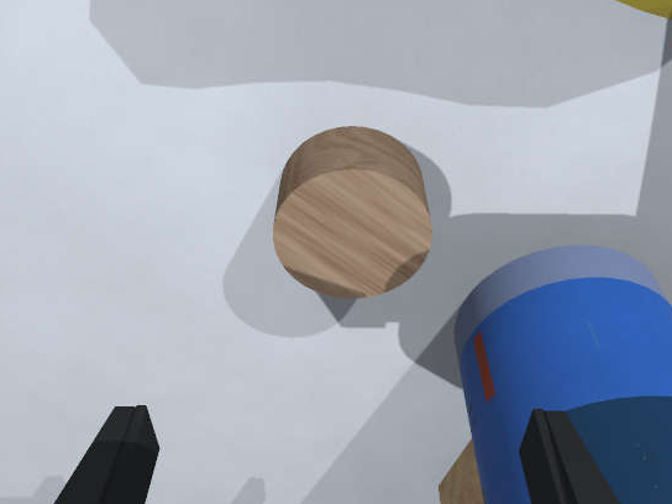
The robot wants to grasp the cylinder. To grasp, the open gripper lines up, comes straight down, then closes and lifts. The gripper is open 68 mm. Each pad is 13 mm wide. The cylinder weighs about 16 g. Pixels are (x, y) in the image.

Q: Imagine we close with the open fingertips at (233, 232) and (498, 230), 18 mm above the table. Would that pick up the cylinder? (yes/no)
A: yes
